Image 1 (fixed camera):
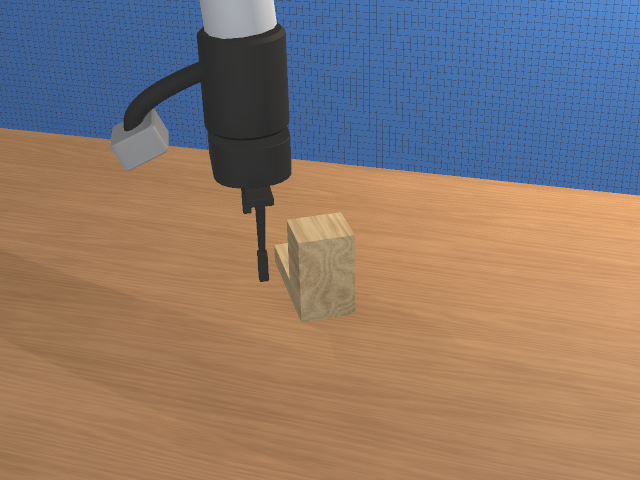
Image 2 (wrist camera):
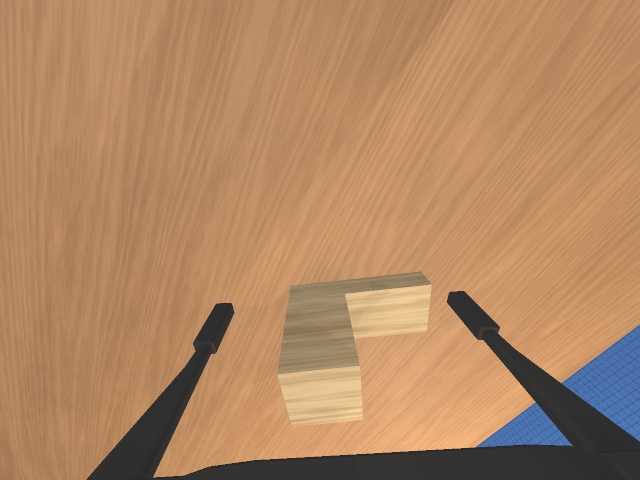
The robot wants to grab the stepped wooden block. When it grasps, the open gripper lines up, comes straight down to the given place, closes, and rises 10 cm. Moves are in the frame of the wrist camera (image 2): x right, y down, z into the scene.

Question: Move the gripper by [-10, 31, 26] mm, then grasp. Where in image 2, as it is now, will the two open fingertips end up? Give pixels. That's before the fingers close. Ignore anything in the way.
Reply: [233, 345] and [406, 336]

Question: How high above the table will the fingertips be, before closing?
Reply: 47 mm

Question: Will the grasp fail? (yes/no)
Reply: no
